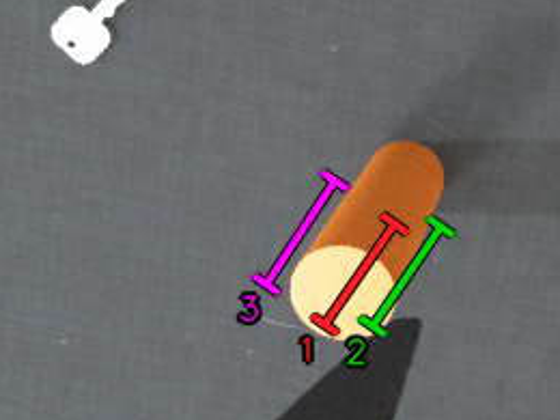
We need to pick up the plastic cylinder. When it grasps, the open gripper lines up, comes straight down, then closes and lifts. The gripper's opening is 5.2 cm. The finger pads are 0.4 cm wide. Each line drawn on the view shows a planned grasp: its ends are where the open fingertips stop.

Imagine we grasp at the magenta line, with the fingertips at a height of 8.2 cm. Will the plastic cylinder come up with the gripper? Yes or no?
No
